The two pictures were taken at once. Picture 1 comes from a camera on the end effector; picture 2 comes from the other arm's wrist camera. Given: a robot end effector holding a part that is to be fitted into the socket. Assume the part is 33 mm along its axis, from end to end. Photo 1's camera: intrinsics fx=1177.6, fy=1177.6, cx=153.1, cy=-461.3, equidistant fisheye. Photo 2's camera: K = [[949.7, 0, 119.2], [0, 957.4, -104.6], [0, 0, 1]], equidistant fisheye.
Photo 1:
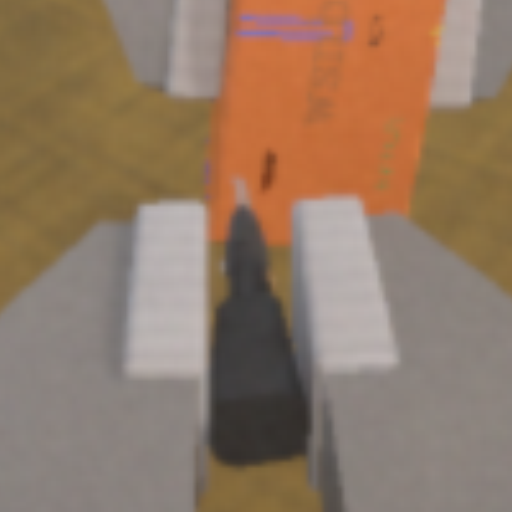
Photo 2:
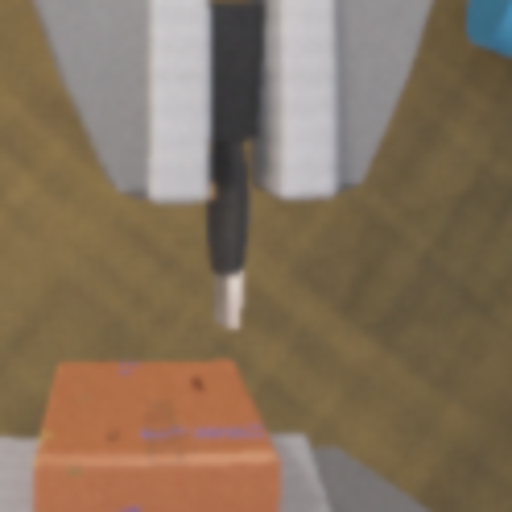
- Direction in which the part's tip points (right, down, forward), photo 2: [-0.01, 0.98, -0.20]
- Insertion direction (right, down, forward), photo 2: [0.00, 0.97, -0.23]

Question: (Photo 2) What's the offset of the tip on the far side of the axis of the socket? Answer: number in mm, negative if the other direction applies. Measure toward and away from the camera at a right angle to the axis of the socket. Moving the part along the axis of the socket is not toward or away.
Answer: -0.9

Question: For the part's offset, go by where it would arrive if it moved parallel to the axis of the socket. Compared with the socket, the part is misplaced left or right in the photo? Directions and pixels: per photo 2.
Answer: Right

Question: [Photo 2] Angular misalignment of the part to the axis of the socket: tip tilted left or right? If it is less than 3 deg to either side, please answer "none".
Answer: none

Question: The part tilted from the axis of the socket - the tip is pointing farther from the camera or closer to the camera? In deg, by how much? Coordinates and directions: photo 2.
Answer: 2 deg farther

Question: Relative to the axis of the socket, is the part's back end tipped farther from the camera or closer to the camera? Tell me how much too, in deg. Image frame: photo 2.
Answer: 2 deg closer
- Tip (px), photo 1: (243,196)
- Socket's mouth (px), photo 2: (196,383)
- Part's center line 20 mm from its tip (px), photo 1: (252,326)
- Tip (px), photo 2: (225,324)

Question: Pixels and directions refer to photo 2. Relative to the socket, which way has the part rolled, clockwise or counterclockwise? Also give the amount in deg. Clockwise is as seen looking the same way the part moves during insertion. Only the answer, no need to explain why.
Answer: 17 deg counterclockwise

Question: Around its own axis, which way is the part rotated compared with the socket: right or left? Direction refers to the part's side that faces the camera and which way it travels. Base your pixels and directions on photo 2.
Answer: Right
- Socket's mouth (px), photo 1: (268,171)
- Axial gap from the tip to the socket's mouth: 6.6 mm
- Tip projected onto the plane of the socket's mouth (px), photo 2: (224,385)
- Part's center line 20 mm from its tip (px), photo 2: (227,129)
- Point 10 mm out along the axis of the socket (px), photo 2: (197,290)
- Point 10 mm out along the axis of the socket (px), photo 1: (274,228)
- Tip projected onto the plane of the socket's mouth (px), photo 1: (241,160)
